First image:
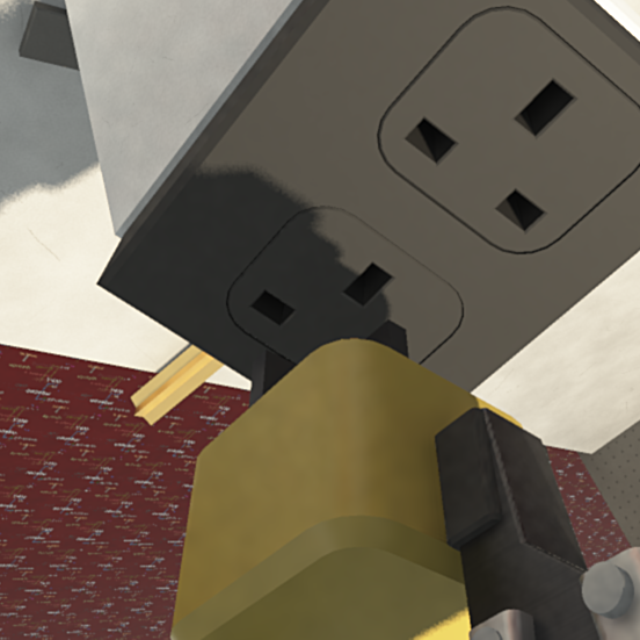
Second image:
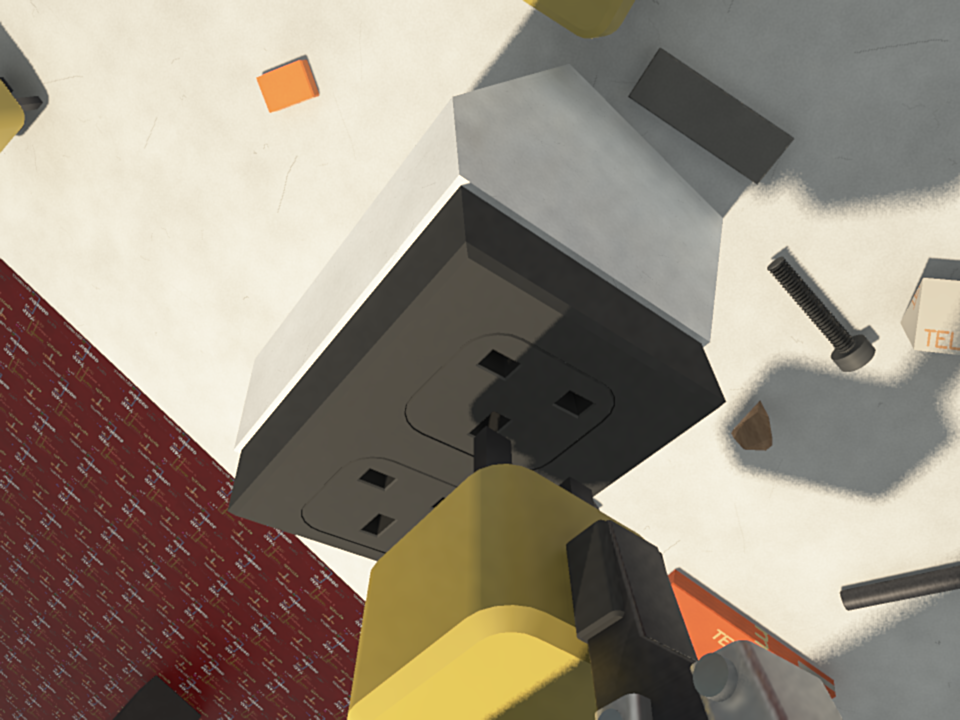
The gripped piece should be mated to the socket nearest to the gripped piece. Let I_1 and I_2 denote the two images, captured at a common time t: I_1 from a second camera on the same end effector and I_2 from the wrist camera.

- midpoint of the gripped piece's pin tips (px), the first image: (355, 357)
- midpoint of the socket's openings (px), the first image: (344, 309)
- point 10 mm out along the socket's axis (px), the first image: (341, 340)
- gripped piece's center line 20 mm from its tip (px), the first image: (357, 451)
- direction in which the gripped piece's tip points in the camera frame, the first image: [0.00, -0.63, 0.78]
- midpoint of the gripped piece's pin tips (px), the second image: (504, 488)
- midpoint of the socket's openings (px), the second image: (510, 409)
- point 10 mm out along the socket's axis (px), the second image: (514, 443)
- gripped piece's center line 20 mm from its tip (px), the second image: (507, 565)
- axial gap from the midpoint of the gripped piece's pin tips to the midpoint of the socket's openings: 19 mm
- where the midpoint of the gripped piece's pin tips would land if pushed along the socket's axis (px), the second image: (497, 420)
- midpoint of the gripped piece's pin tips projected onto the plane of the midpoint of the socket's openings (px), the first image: (359, 296)

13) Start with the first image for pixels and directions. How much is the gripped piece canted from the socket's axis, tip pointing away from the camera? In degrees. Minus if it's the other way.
-9

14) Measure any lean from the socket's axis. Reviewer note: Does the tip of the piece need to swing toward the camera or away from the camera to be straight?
The tip needs to swing 9° away from the camera.

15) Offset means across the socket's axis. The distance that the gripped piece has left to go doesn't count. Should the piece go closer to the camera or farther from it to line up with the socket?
Farther

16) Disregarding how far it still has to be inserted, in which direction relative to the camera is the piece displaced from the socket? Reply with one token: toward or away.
toward

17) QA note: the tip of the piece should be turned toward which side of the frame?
Right

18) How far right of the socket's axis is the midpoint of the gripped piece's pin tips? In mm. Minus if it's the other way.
3

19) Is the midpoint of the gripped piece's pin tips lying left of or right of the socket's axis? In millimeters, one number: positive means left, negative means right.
-3

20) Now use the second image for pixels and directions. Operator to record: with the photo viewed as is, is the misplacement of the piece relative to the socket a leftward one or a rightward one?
Leftward
